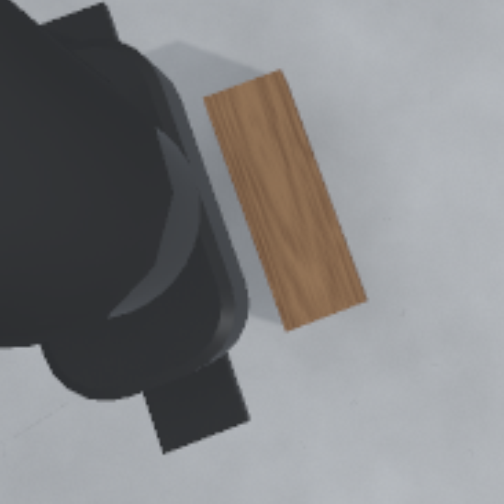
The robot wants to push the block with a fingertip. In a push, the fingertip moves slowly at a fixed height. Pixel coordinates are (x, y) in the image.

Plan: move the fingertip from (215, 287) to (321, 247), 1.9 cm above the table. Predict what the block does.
It slides, and turns counterclockwise by about 35° (seen from above).
